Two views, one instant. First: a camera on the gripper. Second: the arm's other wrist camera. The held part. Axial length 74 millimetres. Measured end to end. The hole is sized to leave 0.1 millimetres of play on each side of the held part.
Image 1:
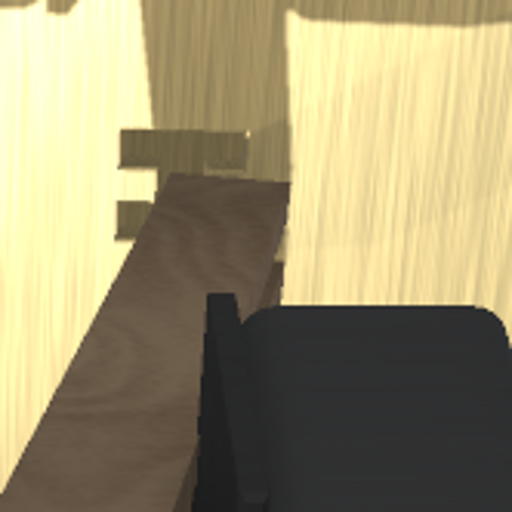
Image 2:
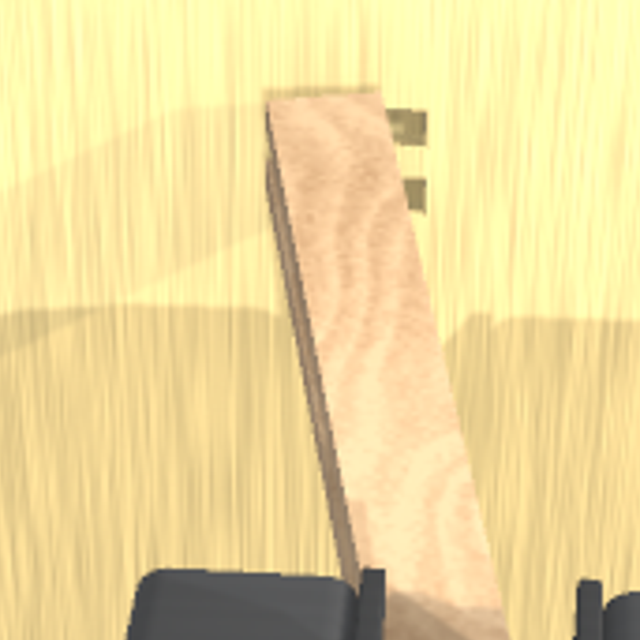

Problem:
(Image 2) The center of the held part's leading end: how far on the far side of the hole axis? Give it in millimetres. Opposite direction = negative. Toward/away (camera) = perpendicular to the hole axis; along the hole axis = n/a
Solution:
-2.8
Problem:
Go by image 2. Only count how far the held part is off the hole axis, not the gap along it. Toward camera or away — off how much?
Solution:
2.8 mm toward the camera.
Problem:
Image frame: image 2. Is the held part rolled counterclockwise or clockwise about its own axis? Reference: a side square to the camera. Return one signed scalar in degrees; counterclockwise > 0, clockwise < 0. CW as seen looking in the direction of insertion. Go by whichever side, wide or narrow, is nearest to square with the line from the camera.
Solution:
-10.3
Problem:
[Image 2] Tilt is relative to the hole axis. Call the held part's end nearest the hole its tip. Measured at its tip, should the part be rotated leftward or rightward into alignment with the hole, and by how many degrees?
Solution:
Rightward, 9.3°
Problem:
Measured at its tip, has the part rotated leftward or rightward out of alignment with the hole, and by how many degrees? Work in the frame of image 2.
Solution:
Leftward, 9.3°
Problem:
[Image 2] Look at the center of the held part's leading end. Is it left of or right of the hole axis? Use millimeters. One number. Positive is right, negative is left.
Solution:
-3.4
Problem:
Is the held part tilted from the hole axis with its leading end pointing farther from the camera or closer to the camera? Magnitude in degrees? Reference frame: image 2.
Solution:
12.7° closer
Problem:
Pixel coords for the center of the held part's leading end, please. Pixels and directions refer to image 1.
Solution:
(226, 235)
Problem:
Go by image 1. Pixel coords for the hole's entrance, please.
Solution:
(181, 187)
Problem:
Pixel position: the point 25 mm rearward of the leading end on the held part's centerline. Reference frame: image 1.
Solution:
(183, 338)
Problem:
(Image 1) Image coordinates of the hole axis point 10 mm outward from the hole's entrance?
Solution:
(185, 254)
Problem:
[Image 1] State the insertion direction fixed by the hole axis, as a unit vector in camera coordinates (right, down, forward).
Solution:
[0.06, -0.49, 0.87]
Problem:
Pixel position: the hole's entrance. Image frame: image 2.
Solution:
(366, 162)
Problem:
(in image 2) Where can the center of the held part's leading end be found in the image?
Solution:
(322, 140)
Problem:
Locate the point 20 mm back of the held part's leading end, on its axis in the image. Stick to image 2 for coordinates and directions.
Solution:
(363, 332)
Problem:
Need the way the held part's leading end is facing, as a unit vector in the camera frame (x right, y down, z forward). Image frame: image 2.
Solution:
[-0.18, -0.79, 0.59]
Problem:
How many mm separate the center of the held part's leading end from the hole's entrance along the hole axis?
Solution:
1.8 mm
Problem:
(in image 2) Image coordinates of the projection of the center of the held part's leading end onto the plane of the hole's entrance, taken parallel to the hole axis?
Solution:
(323, 128)
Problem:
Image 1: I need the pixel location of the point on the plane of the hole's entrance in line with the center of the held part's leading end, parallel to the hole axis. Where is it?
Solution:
(225, 223)
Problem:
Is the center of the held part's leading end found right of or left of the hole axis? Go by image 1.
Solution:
Right
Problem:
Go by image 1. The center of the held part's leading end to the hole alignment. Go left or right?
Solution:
Left
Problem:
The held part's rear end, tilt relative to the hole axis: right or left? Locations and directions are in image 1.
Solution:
Left
